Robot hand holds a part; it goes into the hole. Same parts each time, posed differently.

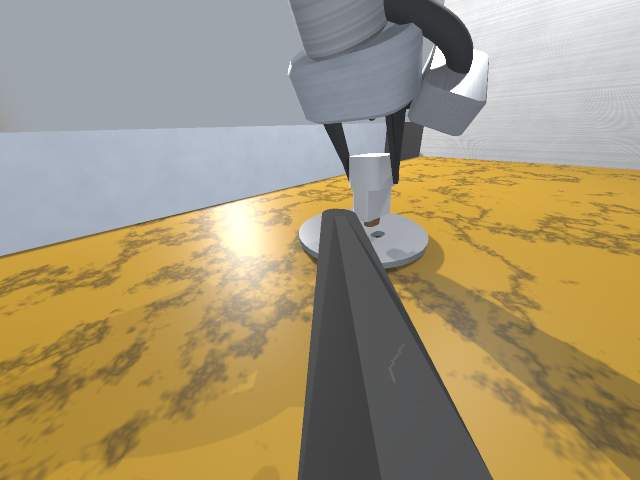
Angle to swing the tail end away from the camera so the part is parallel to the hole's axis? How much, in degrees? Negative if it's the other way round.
-2
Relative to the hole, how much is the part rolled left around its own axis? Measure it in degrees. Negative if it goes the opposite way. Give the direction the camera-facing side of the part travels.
4
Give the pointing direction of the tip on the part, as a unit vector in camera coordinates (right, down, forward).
[0.07, 0.91, 0.41]

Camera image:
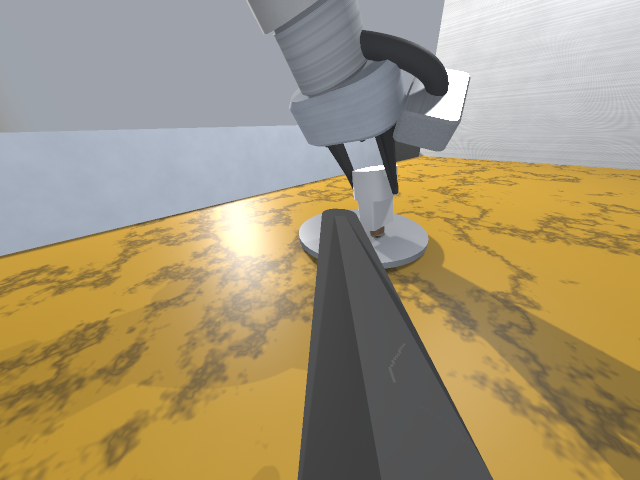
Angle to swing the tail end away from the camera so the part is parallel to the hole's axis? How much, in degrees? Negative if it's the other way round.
-4
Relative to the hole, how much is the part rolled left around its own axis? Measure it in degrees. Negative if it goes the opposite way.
1
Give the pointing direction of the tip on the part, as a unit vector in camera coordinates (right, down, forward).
[0.13, 0.92, 0.37]

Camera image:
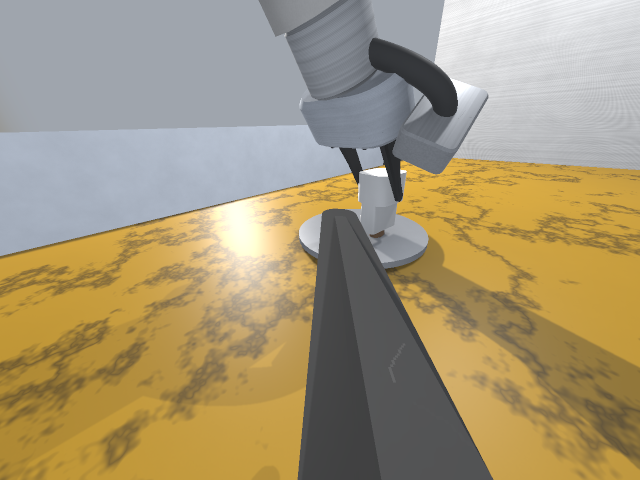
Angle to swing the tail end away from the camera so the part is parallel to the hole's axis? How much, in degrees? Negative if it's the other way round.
0
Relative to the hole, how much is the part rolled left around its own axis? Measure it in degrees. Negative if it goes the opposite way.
5
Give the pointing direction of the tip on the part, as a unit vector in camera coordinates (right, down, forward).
[0.03, 0.89, 0.46]

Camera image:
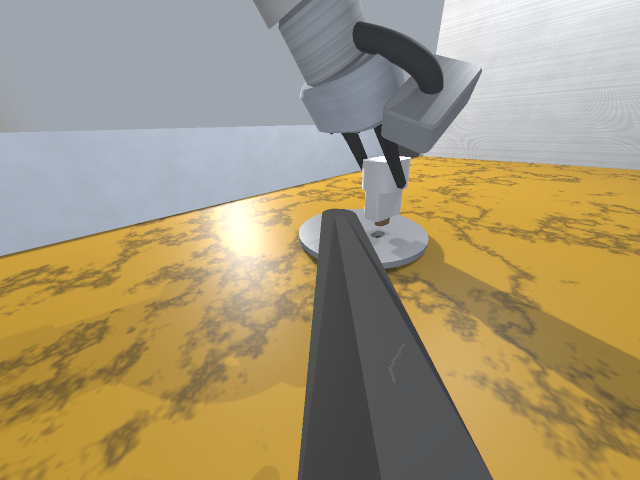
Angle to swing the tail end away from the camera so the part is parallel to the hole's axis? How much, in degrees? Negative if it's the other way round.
0
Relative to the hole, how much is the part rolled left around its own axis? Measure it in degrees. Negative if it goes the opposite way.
9
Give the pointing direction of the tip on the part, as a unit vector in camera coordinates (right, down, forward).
[0.06, 0.89, 0.45]

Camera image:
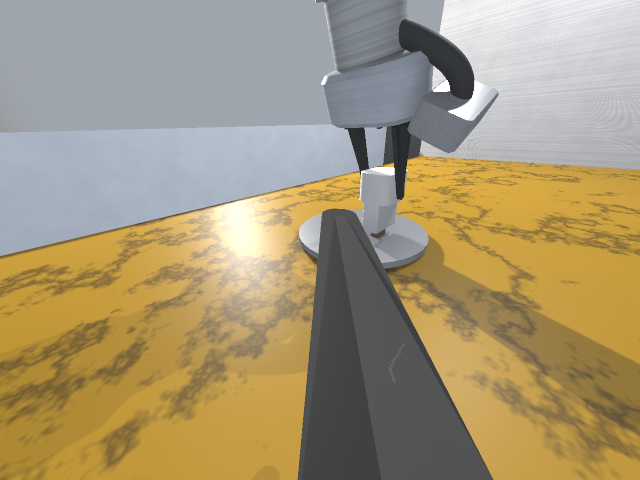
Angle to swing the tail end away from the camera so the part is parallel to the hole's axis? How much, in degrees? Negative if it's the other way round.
0
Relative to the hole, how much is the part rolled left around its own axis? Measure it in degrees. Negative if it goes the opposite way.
0
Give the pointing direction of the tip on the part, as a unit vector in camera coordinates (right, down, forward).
[0.03, 0.89, 0.46]

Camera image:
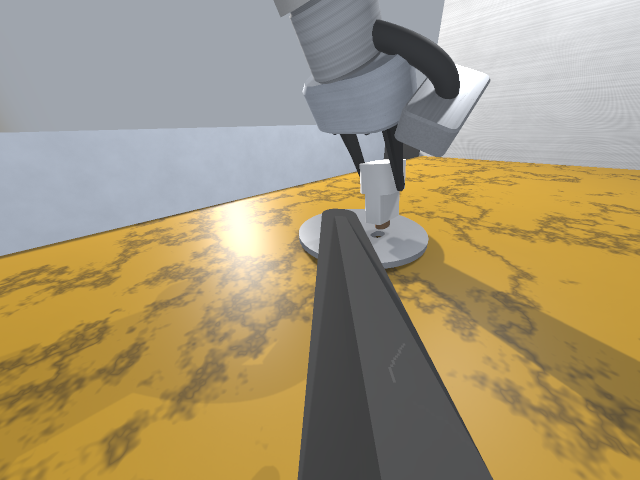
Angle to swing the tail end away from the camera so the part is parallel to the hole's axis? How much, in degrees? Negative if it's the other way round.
-3
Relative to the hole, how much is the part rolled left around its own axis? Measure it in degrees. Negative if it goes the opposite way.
0
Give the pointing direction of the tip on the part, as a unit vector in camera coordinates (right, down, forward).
[0.11, 0.92, 0.38]

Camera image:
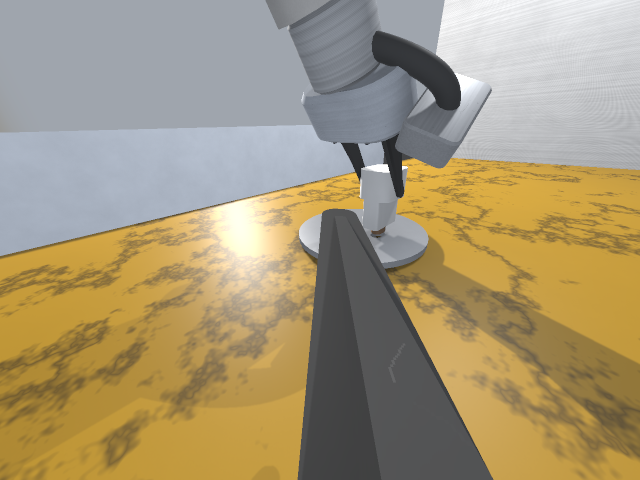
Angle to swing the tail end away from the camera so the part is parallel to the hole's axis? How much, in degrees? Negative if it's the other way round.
0
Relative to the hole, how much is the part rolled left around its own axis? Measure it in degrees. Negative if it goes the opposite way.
0
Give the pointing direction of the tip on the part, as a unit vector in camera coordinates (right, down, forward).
[0.03, 0.89, 0.46]

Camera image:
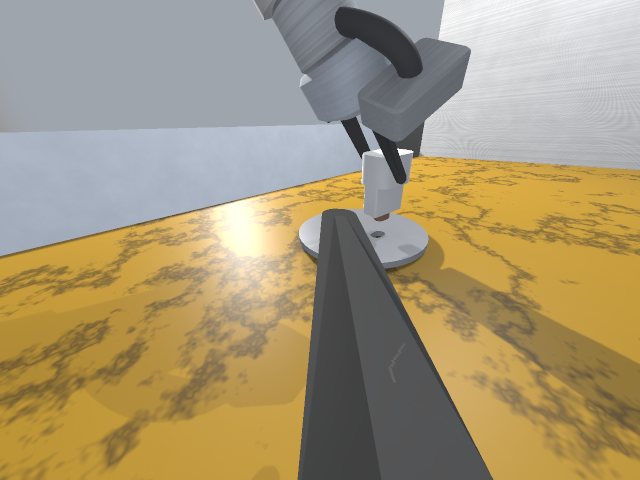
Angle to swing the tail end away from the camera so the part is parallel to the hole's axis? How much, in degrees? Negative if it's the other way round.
4
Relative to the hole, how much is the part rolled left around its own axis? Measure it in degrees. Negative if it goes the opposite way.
12
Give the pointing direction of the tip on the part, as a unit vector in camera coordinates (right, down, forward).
[0.06, 0.85, 0.52]
